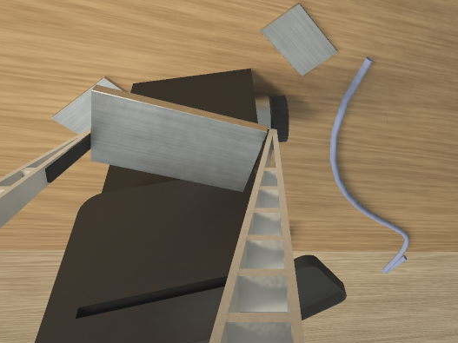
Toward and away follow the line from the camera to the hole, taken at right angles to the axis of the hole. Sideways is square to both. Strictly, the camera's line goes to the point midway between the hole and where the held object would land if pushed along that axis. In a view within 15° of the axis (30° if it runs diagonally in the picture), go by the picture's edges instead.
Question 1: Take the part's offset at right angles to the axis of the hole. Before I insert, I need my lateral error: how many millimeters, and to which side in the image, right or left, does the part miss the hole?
19.2 mm, right

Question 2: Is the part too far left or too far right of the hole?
right

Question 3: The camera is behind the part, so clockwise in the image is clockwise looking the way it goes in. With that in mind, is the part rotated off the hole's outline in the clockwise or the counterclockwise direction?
It's rotated off in the clockwise direction.

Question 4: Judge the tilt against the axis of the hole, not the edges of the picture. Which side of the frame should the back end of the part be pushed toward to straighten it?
Left

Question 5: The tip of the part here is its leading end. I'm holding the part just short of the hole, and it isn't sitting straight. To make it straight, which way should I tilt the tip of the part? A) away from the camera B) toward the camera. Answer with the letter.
B

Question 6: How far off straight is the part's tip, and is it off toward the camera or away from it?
14°, away from the camera

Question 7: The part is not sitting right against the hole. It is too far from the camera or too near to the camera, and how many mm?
Too far from the camera, by 14.8 mm.

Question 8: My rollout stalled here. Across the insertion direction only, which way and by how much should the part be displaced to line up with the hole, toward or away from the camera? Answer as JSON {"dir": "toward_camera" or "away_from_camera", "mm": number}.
{"dir": "toward_camera", "mm": 14.8}

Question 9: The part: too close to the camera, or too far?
Too far
